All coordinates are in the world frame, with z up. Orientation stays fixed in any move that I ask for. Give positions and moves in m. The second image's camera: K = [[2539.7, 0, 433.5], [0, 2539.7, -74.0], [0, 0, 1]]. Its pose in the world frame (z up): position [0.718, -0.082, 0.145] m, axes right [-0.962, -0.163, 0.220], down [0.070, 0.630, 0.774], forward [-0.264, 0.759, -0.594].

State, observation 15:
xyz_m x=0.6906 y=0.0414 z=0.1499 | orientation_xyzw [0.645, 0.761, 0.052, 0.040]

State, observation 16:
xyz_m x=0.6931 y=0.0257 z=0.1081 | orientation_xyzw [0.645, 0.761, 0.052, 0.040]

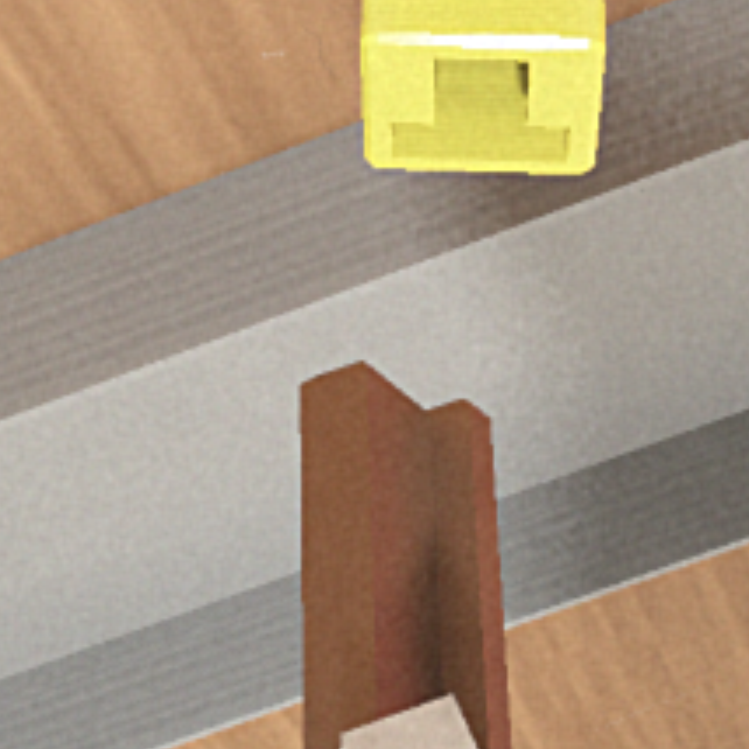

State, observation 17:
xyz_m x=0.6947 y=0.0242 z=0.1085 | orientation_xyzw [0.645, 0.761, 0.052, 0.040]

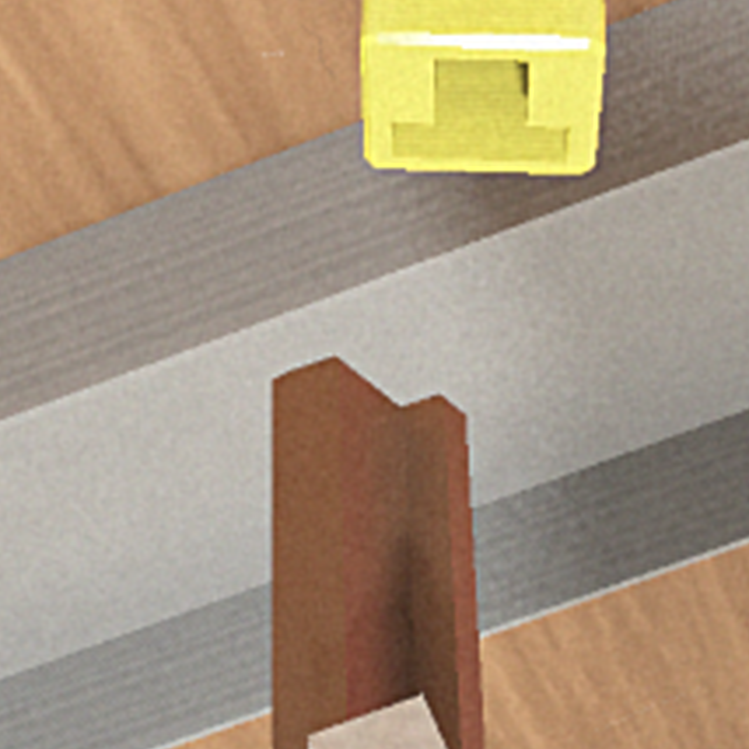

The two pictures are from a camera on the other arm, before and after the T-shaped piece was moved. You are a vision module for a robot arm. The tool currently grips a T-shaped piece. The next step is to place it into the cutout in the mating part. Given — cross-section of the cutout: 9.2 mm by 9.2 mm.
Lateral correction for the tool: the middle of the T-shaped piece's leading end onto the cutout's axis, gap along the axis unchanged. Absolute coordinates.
x=0.6893 y=0.0225 z=0.1100
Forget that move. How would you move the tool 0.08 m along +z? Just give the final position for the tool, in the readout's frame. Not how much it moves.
x=0.6947 y=0.0242 z=0.1885
